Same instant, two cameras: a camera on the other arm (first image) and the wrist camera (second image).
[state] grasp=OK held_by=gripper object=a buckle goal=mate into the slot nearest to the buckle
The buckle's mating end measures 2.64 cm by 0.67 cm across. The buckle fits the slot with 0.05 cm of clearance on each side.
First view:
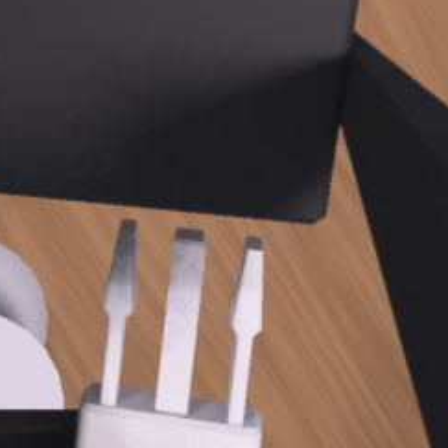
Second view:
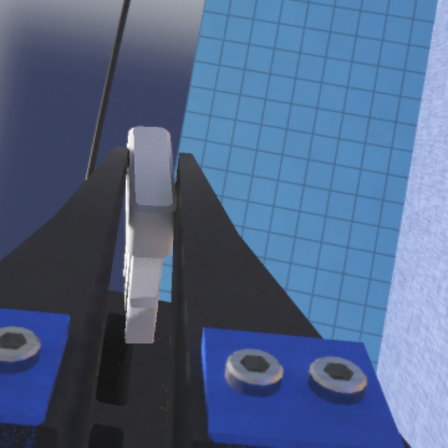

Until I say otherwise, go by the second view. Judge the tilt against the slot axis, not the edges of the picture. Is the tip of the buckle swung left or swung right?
It's swung right.
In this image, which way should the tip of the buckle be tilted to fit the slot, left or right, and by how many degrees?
Left, 8 degrees
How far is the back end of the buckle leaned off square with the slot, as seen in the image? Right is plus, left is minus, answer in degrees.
-8°
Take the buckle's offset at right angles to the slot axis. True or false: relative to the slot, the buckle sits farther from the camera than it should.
True
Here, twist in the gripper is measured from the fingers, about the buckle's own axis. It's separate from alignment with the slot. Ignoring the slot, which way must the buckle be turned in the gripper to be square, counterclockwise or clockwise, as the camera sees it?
It must be turned clockwise in the gripper.
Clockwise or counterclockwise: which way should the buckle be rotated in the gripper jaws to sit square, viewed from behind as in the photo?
Clockwise
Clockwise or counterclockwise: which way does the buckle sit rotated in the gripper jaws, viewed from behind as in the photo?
Counterclockwise
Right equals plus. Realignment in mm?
-1.2 mm
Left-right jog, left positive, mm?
1.2 mm
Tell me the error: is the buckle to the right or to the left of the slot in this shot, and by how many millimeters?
To the right, 1.2 millimeters
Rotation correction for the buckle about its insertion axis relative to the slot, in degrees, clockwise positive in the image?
+6
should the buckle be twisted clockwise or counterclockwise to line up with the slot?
clockwise
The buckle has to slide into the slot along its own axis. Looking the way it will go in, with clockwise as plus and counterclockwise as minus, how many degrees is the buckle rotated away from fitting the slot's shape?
-6°
